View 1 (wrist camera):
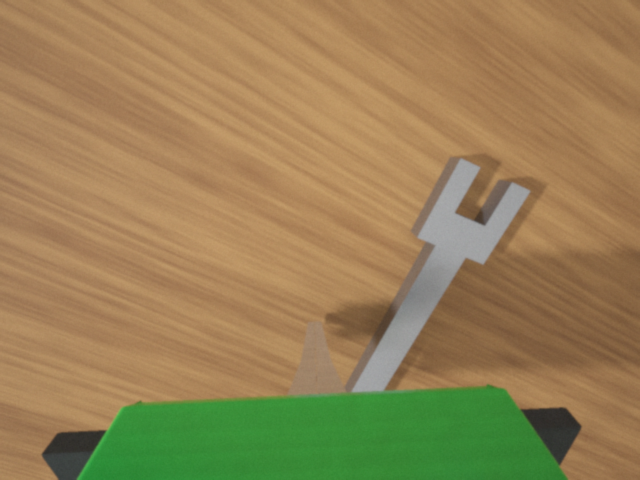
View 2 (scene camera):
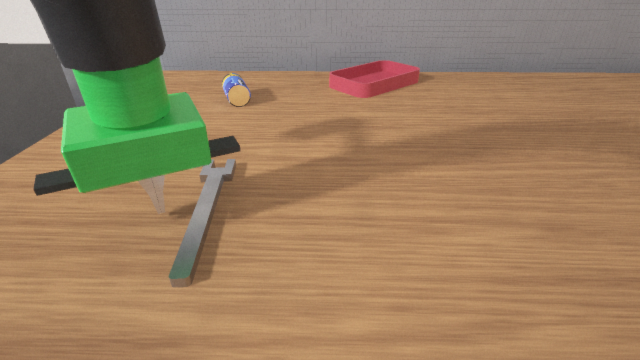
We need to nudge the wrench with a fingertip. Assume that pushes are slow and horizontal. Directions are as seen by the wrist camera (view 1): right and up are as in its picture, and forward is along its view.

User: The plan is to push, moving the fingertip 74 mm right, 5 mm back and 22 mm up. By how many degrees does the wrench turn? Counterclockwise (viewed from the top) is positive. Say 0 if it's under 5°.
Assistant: -20

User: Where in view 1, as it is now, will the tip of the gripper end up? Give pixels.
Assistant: [500, 274]

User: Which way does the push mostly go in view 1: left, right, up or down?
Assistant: right

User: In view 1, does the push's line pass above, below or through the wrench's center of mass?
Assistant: Above it

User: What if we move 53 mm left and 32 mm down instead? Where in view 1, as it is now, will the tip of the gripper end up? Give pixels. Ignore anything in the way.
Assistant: [187, 401]
